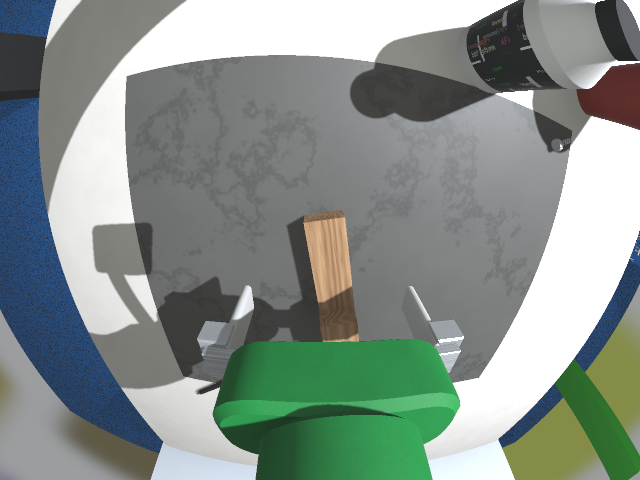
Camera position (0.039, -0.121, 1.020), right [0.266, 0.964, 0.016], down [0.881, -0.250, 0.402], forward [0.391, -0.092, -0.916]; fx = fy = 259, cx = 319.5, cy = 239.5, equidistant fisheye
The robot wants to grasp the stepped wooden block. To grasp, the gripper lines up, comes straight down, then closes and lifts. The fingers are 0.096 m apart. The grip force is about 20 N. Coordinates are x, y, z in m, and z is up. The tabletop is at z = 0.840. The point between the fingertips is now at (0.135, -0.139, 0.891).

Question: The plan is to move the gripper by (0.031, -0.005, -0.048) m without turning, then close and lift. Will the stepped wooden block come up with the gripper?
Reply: Yes

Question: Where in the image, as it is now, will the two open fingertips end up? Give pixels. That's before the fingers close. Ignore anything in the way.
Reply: (272, 293) and (385, 294)
